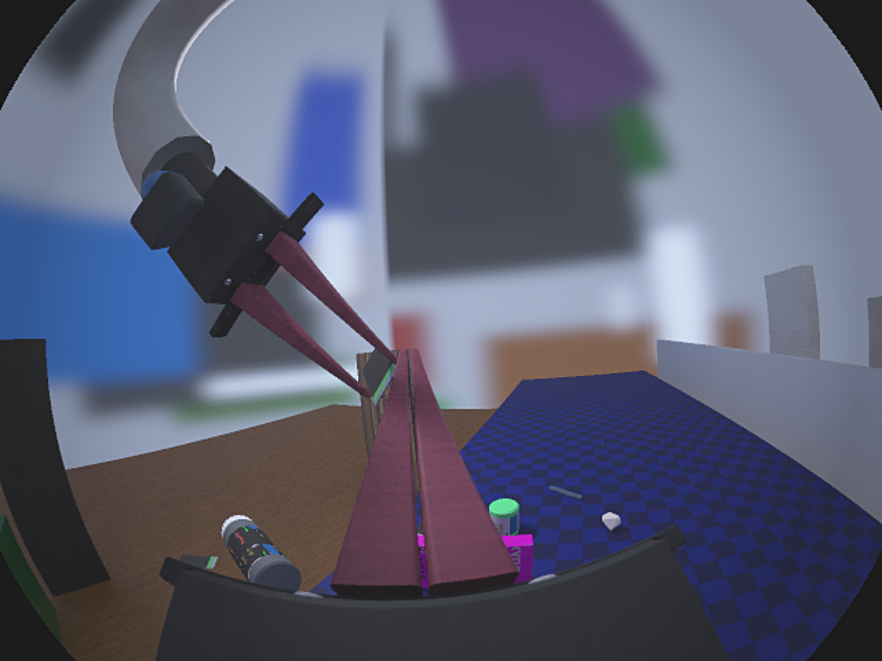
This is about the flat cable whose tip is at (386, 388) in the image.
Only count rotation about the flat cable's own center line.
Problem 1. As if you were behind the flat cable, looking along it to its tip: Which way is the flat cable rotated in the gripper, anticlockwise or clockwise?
clockwise
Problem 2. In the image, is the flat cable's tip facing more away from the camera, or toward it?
toward
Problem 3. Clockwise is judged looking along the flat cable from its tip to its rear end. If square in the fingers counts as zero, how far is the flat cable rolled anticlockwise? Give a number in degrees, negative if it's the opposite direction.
+9.9
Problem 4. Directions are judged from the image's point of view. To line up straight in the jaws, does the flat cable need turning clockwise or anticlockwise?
clockwise
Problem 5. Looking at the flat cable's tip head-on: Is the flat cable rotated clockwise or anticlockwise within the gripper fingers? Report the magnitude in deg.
anticlockwise, 9.9 degrees
